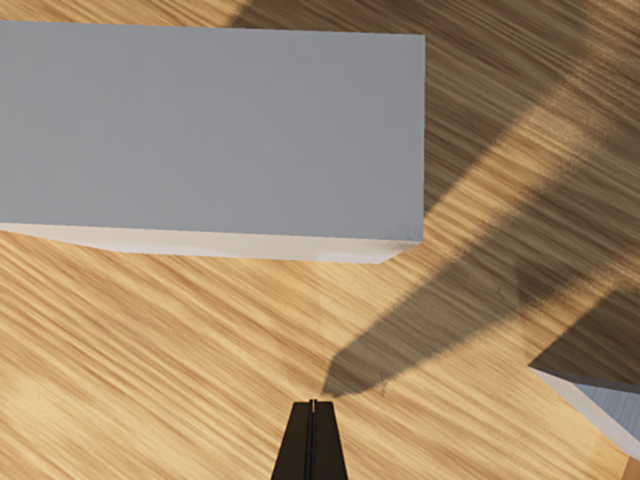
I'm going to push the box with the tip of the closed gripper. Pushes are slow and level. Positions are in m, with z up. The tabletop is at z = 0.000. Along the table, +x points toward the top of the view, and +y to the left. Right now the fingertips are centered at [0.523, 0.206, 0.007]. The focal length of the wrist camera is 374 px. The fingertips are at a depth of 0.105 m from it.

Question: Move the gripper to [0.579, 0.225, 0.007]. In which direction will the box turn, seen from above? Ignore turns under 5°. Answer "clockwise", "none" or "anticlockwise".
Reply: none

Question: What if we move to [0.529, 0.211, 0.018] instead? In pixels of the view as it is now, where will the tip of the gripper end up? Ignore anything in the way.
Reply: [291, 402]
